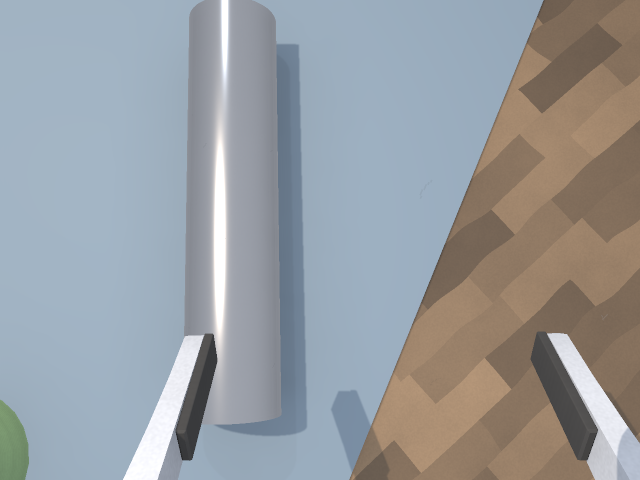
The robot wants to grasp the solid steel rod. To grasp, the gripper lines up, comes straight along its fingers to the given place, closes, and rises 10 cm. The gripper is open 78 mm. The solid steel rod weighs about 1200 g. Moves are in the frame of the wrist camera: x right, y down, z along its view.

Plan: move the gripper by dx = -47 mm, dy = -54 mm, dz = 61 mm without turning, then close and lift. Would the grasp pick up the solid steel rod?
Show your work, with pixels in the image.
Open fingertips: [118, 163] and [333, 160]
Their height above the table: 34 mm
Way in: clear.
The fingers overlap it by 5 mm from their tips.
They meet a corner or a slope.
That's too steep for friction to hold.
Answer: No.
